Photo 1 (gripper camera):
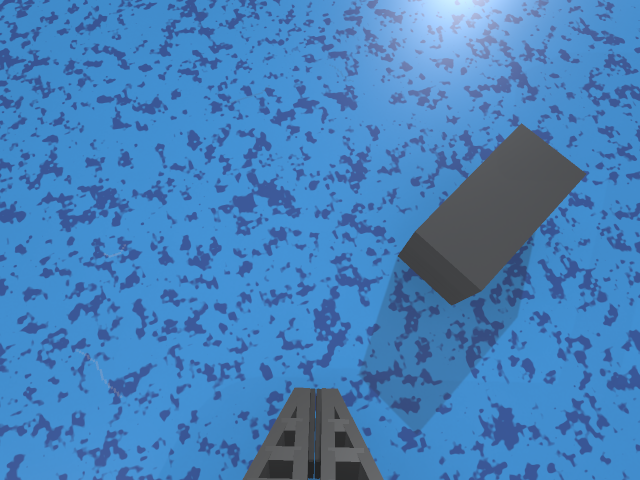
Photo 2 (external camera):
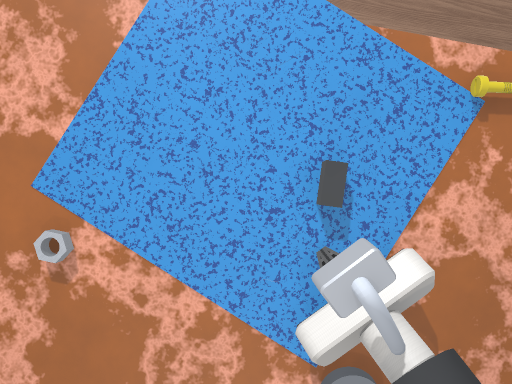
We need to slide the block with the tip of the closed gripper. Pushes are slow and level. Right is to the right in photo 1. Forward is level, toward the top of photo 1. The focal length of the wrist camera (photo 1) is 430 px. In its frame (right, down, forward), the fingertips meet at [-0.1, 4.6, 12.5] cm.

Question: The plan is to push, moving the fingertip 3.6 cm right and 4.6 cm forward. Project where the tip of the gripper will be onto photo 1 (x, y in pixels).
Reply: [427, 245]

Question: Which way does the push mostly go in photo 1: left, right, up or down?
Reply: up

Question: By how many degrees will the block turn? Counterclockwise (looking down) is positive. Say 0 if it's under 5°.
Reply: -7
